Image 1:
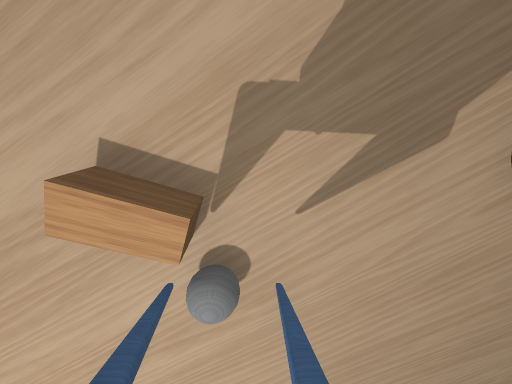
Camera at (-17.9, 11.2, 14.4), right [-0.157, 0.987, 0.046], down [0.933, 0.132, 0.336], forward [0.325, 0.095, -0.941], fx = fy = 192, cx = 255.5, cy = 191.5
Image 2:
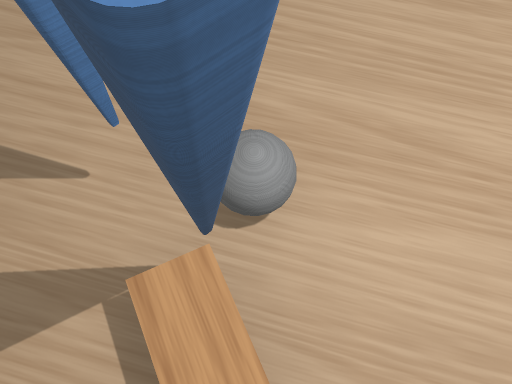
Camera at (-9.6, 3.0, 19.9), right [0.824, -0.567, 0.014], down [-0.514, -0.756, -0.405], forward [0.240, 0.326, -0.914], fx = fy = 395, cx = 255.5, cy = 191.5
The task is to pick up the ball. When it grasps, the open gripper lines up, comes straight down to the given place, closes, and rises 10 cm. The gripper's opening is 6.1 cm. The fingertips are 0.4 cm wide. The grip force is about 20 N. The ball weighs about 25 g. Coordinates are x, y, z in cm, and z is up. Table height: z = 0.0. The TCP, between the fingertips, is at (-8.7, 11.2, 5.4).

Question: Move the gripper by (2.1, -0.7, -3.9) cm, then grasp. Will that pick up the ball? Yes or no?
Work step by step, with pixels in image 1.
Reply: Open fingertips: (181, 267) and (255, 267)
Their height above the table: 1.5 cm
Way in: clear.
The fingers overlap it by 1.7 cm from their tips.
They only catch its edge, so the first finger pushes it aside.
Answer: No

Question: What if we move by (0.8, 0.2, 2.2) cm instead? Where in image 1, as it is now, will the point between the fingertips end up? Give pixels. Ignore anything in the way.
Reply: (222, 331)

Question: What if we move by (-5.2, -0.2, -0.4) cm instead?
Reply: (232, 202)
